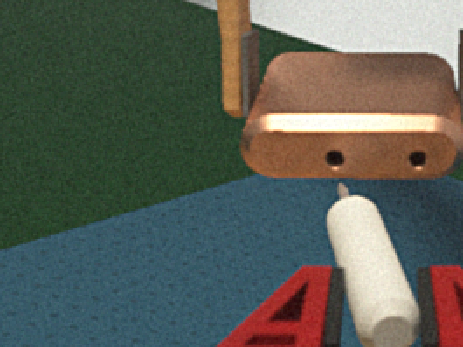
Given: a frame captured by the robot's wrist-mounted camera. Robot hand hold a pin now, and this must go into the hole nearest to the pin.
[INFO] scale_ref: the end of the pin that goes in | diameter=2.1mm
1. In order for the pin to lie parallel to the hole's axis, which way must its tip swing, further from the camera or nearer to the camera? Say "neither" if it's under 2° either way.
Nearer
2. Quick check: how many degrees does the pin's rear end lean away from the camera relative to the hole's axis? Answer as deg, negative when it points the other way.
-4
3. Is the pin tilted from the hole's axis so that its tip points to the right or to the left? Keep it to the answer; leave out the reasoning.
Left
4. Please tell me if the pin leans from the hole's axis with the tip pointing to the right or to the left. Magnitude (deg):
11° left
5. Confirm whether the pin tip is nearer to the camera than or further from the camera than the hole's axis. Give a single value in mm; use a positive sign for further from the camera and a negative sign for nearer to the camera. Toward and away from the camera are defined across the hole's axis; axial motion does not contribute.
4.4
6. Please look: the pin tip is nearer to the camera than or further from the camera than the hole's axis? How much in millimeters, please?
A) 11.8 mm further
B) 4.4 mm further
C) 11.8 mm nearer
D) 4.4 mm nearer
B
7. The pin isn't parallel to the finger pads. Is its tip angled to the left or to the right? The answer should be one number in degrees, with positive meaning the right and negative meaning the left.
-11
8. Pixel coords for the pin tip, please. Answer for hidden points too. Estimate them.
(340, 183)
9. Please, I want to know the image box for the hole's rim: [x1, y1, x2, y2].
[325, 150, 344, 167]
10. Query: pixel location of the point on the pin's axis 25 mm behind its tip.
(359, 239)
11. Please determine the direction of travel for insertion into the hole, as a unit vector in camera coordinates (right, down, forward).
[0.02, -0.36, 0.93]
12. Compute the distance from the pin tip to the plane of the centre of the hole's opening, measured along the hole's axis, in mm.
2.4
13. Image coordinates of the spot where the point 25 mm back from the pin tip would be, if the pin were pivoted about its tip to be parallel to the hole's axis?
(332, 245)
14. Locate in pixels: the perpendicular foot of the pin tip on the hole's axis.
(334, 164)
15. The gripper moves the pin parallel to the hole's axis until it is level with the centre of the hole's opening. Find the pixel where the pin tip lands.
(340, 178)
